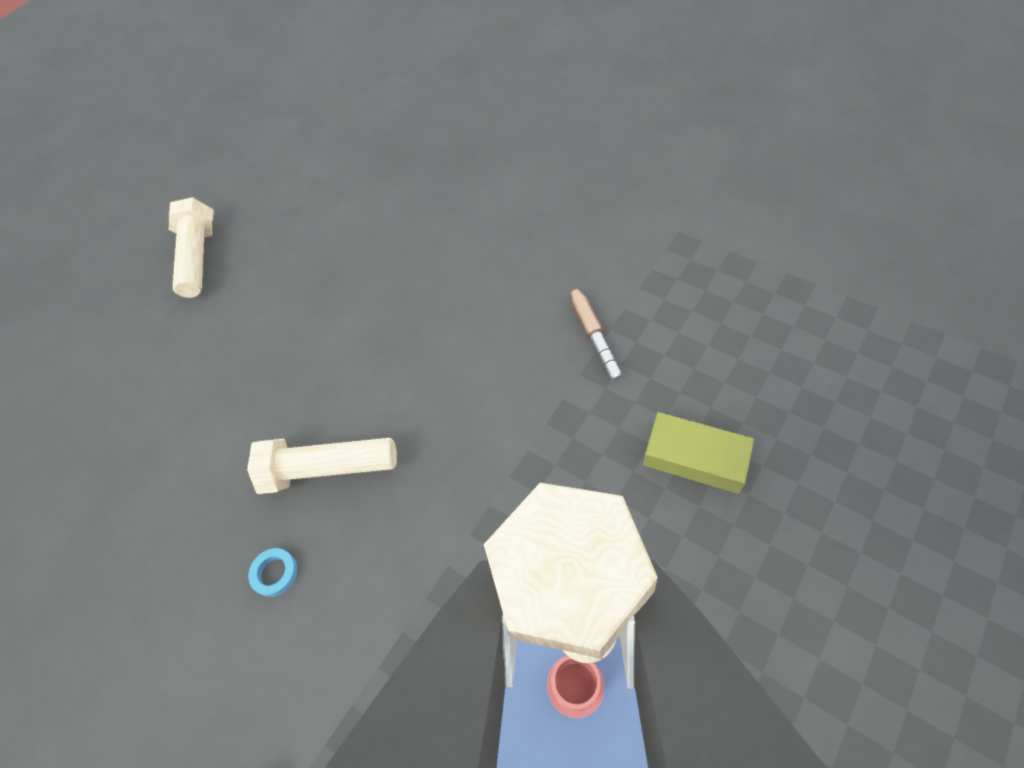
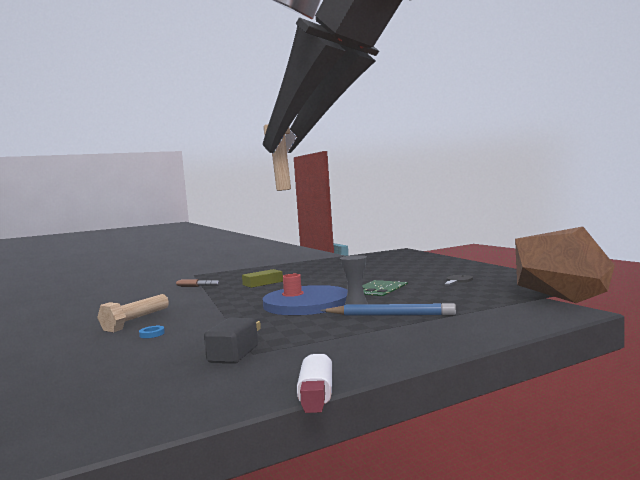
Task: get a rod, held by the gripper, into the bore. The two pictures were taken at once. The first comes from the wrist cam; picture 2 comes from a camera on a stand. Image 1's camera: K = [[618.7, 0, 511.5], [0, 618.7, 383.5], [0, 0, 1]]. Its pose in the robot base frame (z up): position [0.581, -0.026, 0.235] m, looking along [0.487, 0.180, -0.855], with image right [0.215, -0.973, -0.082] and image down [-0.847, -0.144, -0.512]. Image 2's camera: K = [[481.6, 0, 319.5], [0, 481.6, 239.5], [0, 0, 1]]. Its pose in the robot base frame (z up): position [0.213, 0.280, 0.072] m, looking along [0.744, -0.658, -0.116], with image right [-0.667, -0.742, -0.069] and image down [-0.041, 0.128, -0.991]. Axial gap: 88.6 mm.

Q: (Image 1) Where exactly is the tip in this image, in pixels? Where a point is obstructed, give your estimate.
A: [586, 630]

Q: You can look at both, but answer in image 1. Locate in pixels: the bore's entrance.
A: [575, 680]

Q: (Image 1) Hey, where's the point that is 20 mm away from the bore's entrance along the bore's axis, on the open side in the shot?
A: [576, 674]

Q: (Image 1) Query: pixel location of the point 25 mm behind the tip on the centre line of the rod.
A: [581, 610]

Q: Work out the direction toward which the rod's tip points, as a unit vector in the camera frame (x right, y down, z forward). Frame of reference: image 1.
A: [0.15, 0.51, 0.85]

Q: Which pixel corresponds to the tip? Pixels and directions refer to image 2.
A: [283, 190]

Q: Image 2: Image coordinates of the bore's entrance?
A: [291, 275]

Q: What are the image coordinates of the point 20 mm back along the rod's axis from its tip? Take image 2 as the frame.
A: [281, 170]

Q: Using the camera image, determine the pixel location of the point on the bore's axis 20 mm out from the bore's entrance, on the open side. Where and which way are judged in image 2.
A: [290, 256]

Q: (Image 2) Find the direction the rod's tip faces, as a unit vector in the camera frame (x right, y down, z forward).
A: [0.11, 0.98, 0.17]

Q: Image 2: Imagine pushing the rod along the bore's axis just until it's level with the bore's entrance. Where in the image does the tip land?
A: [290, 274]

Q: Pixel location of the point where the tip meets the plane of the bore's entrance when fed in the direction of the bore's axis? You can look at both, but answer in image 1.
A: [581, 671]

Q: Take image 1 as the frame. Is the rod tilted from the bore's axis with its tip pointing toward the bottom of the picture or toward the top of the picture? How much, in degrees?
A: 0°

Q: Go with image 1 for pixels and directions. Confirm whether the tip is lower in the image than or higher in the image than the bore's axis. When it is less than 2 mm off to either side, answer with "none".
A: higher

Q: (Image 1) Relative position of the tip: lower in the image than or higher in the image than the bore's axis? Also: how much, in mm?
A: 3.3 mm higher

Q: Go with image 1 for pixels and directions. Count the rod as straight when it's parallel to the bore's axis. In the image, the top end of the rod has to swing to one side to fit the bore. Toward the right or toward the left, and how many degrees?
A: Toward the right, 4°

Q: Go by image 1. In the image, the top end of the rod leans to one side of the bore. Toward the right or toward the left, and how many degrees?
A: Toward the left, 4°

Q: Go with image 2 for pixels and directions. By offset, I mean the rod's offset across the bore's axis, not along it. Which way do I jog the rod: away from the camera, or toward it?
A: toward

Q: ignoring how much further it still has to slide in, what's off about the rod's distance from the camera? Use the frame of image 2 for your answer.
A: it's too far
